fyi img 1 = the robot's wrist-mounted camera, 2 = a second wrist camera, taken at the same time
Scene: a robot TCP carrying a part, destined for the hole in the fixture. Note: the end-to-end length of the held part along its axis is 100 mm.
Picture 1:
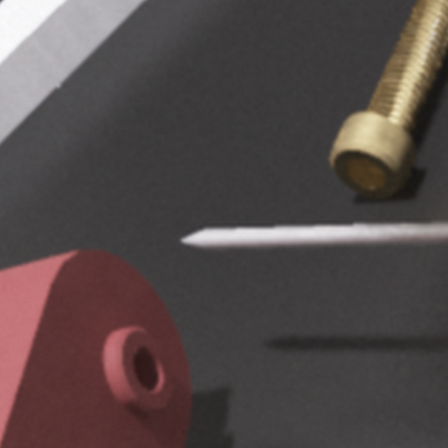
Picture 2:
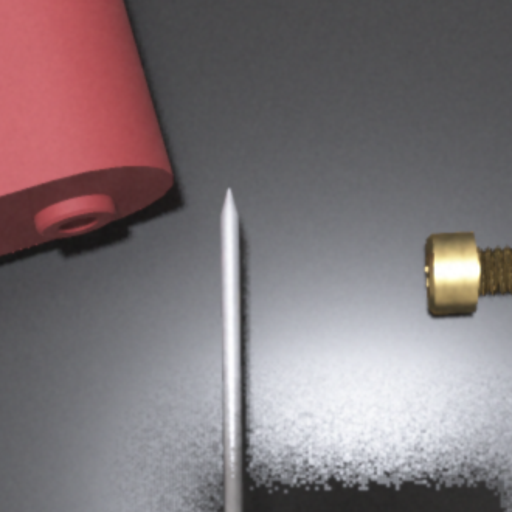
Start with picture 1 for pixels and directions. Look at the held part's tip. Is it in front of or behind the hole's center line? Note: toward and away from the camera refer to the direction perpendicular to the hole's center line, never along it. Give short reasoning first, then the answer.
Picture 1: tip at [183, 240], hole at [148, 369]
Picture 2: tip at [229, 189], hole at [77, 225]
Let g be the gap along the axis, d the offset away from picture 1's camera, and s the offset downward in picture 1
s ≈ -11.8 mm
In picture 1 it looks 7.5 mm out along the axis: 0.83 g + 0.55 d + 0.03 s = 7.5
In picture 2 it looks 16.9 mm across the axis (right is positive): 0.83 d - 0.55 s = 16.9
Solving: g = 1.2 mm, d = 12.5 mm
Final answer: behind
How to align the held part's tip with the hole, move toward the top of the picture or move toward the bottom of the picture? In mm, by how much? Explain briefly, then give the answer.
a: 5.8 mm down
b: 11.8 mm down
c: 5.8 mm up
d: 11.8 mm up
Tip at [183, 240], hole at [148, 369]
Gap along the axis ≈ 1.2 mm
Pushed straight in, it lands at [173, 243]
Its miss has a component of 116.6 px toward the top of the picture
Scale that way ≈ 9.87 px/mm
Offset = 116.6 / 9.87 = 11.8 mm
Final answer: b
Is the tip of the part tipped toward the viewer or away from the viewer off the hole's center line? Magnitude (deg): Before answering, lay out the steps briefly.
If it were straight, the part would be seen about 59° from end-on
It's seen about 48° from end-on
Its tail end leans 59 - 48 = 11° toward the viewer, so its tip points away from the viewer
Final answer: away, 11°
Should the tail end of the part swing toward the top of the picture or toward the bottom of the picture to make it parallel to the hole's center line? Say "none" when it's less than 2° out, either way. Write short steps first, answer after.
Tip at [183, 240]
20 mm back along its center line: [337, 236]
If it were straight, that would be at [348, 198]
The difference has a component of 35.8 px toward the bottom of the picture
At about 10.11 px/mm, that's 35.8 / 10.11 = 3.5 mm
Its tail end leans asin(3.5 / 20) = 10° that way, so its tip points toward the top of the picture
Final answer: up
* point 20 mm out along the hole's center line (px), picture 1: [321, 329]
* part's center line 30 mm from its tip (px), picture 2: [232, 464]
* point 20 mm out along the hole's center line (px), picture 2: [125, 398]
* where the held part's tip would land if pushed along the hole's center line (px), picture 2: [226, 178]
